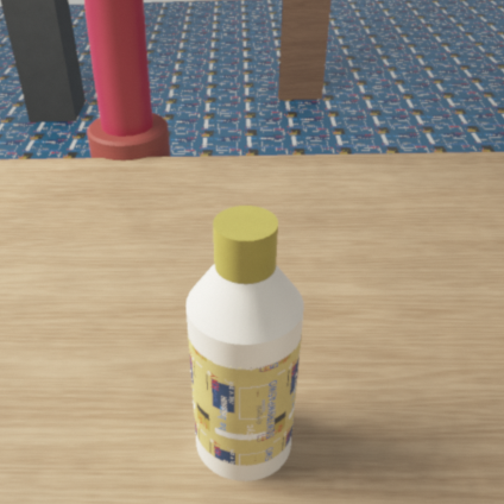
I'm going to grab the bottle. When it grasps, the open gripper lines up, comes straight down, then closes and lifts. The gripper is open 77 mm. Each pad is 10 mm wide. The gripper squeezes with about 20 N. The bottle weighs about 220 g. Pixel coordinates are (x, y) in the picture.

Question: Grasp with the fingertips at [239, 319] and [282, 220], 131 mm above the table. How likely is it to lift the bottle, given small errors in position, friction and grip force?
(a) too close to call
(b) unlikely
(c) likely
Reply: c
